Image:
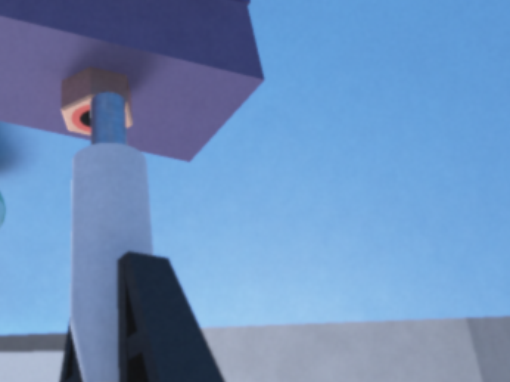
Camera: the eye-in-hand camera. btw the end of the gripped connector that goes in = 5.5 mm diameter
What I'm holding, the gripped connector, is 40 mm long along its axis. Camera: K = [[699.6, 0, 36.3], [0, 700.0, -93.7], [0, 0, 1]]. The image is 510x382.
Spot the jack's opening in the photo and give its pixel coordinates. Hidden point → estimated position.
(97, 118)
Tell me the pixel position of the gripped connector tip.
(107, 98)
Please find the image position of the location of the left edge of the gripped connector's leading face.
(95, 98)
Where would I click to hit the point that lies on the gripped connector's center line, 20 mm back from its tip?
(111, 223)
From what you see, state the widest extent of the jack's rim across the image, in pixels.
36
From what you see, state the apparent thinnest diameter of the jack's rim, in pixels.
20
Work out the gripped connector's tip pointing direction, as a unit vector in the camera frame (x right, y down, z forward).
[0.05, -0.65, 0.75]
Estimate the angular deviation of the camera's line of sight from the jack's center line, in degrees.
58
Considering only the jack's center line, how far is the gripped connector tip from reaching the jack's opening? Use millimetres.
2 mm
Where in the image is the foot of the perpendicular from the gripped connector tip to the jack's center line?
(97, 130)
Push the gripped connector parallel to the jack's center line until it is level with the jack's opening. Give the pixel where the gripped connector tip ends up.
(107, 86)
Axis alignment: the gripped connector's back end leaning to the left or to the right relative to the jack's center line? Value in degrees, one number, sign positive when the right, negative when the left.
0
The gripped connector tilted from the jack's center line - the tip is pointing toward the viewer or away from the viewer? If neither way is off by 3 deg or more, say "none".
none
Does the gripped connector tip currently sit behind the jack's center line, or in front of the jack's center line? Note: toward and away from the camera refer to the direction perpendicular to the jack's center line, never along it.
In front
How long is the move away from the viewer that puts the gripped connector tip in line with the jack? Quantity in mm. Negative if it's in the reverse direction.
9
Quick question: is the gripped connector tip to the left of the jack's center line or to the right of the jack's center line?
Right
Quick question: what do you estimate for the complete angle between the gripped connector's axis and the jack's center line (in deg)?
0
